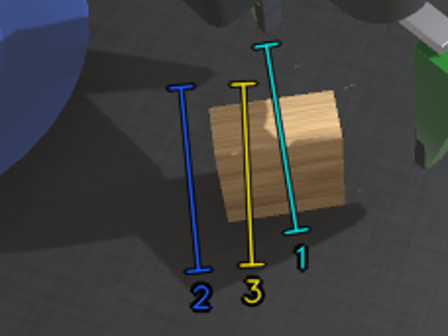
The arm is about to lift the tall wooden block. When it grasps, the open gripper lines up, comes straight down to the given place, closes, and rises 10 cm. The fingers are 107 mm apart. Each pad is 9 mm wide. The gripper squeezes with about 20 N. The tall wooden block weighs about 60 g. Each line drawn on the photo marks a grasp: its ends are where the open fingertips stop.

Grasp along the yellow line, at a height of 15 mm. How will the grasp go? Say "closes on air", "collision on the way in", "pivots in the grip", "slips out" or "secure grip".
secure grip
